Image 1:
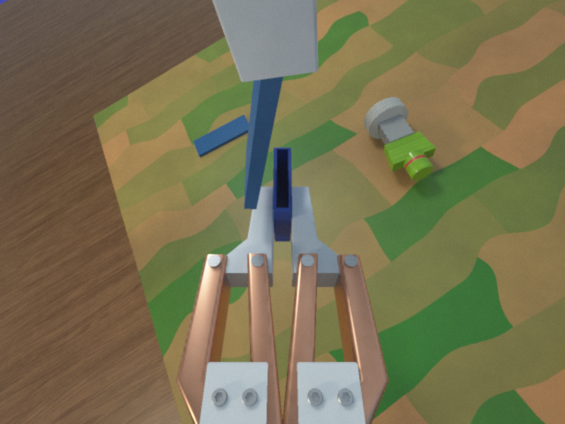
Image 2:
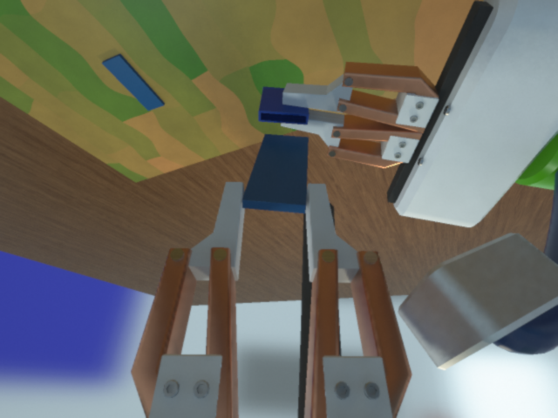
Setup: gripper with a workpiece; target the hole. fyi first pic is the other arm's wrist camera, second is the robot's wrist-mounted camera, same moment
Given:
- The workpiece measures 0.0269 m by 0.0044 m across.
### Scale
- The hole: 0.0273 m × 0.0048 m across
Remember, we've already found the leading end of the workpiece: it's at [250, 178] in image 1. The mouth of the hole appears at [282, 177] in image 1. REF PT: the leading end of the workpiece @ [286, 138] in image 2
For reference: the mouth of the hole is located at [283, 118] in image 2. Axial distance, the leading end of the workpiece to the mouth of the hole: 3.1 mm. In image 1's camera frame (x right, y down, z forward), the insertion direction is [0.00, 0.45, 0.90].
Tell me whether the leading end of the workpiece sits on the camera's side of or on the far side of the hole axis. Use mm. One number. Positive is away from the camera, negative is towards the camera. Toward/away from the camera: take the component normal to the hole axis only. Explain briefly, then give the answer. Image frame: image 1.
Image 1: tip at [250, 178], hole at [282, 177]
Image 2: tip at [286, 138], hole at [283, 118]
Let g be the gap along the axis, d the offset away from image 1's camera, and s the offset to the right in image 1
s ≈ -12.2 mm
In image 1 it looks -0.7 mm out along the axis: 0.55 g + 0.83 d + 0.08 s = -0.7
In image 2 it looks 2.8 mm across the axis (right is positive): -1.0 d - 0.09 s = 2.8
Solving: g = 3.1 mm, d = -1.7 mm
=> -1.7
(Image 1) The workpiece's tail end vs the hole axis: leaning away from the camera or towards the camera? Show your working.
Tip at [250, 178]
30 mm back along its center line: [259, 118]
If it were straight, that would be at [240, 121]
The difference has a component of 3.3 px away from the camera
At about 2.59 px/mm, that's 3.3 / 2.59 = 1.3 mm
Its tail end leans asin(1.3 / 30) = 2° that way, so its tip points towards the camera
=> away
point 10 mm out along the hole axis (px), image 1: [282, 161]
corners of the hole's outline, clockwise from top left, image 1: [276, 149], [288, 149], [288, 207], [276, 207]
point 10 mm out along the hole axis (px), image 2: [282, 127]
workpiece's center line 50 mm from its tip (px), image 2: [278, 180]
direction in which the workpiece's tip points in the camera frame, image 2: [0.10, -0.59, 0.80]
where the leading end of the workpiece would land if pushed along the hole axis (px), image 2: [286, 135]
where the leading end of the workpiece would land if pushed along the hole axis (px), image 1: [251, 183]
